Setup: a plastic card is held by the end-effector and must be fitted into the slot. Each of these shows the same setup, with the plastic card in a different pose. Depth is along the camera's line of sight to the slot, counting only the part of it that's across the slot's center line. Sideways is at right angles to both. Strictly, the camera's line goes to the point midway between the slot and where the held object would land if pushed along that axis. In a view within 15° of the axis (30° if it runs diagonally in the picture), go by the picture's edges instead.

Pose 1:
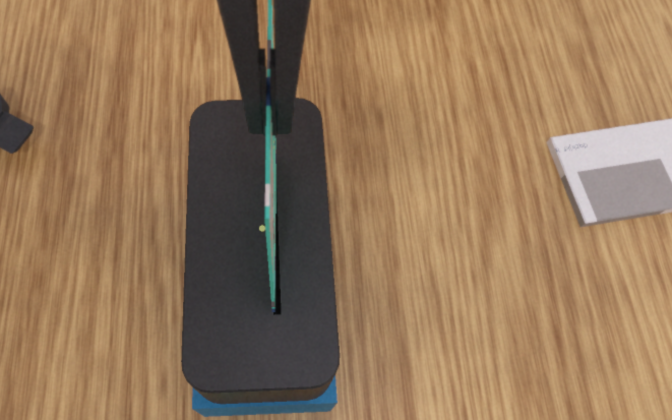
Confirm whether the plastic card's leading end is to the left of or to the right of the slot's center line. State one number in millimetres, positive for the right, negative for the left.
0
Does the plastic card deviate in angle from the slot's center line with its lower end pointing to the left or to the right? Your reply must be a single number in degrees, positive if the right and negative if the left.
0
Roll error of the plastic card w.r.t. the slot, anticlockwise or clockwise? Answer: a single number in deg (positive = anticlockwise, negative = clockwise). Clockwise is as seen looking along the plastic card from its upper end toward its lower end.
-2

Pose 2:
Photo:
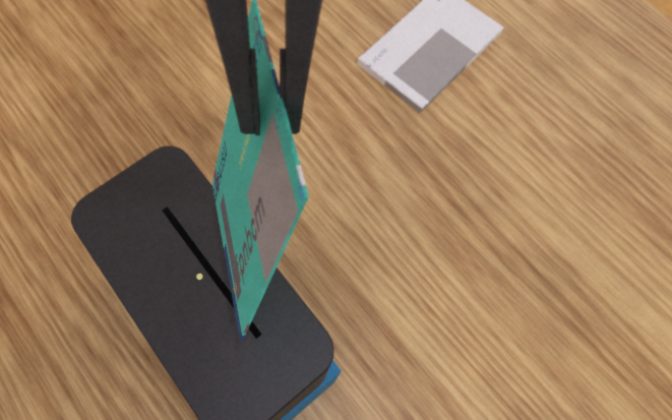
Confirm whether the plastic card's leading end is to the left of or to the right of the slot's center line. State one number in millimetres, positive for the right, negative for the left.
6
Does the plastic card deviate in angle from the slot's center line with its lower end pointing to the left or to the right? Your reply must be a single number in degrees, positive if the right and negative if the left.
-14
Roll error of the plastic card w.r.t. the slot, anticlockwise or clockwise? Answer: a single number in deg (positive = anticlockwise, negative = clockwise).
-27

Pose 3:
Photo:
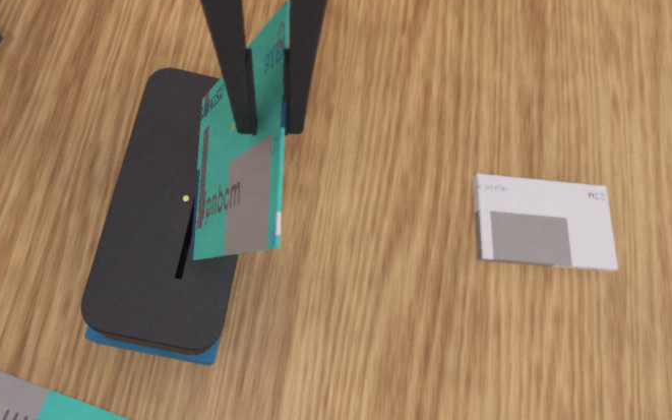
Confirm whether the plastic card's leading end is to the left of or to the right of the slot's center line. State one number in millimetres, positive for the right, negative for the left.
-1
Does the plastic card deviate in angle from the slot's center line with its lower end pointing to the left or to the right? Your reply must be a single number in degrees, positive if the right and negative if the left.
-11
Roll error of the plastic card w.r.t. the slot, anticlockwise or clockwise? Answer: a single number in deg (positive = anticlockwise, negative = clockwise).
10

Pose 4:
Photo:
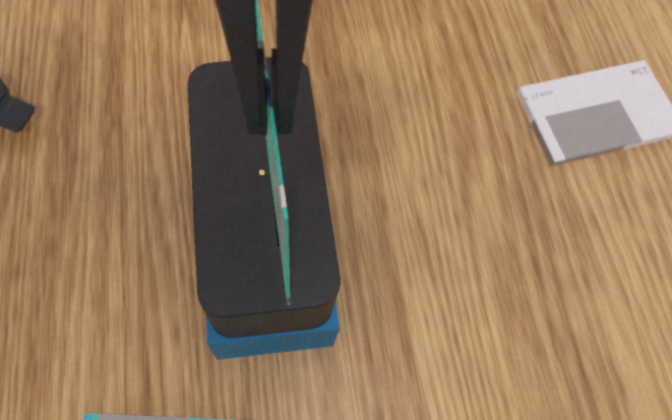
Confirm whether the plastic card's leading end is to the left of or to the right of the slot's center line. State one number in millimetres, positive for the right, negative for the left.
1
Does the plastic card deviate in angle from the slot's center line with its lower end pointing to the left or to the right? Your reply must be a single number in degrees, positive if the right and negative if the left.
1
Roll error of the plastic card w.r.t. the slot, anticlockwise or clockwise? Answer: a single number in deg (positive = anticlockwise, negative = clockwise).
1

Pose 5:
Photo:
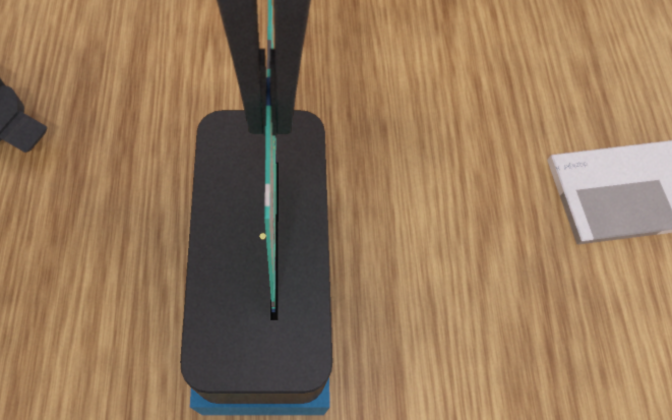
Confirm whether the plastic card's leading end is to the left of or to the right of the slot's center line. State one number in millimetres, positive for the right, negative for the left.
0
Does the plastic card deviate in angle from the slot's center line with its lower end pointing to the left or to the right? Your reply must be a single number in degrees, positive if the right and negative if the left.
0
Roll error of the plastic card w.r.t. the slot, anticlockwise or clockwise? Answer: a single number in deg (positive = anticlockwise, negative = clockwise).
0

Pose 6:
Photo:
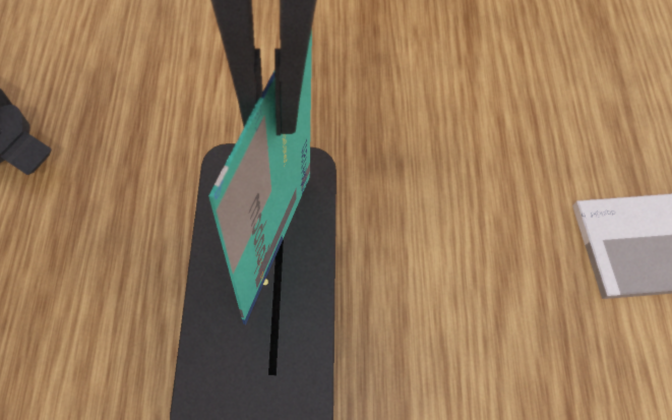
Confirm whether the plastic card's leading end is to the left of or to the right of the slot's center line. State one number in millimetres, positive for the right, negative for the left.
1
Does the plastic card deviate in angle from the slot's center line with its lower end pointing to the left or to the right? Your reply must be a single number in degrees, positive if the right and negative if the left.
1
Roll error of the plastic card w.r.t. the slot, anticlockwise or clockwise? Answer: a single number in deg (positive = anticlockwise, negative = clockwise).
-19

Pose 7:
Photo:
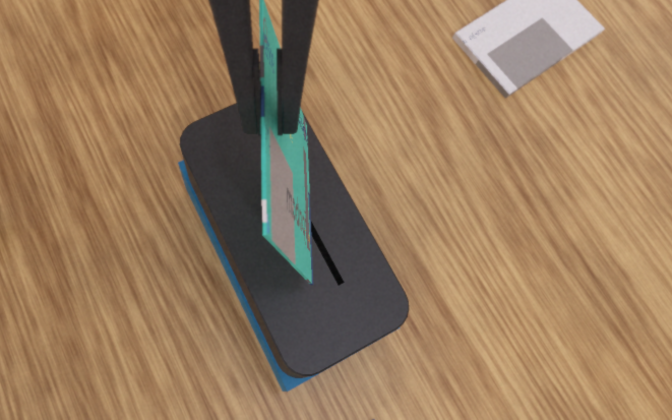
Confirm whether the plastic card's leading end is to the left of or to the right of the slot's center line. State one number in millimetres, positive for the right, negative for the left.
1
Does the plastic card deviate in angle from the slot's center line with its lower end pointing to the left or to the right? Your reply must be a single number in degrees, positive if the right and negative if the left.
11
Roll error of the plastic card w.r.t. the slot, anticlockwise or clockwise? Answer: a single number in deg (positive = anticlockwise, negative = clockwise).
-26

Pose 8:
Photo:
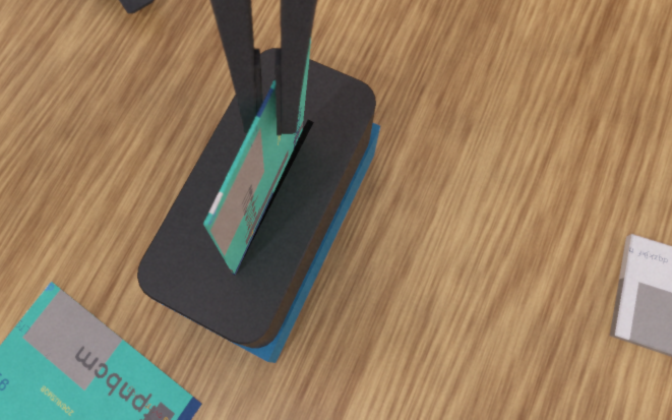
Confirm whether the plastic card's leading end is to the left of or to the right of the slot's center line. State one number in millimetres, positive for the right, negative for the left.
-3
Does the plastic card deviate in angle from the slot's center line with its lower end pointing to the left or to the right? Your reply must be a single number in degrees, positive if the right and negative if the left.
-3
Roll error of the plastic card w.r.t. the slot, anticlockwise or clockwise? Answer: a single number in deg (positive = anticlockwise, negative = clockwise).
3
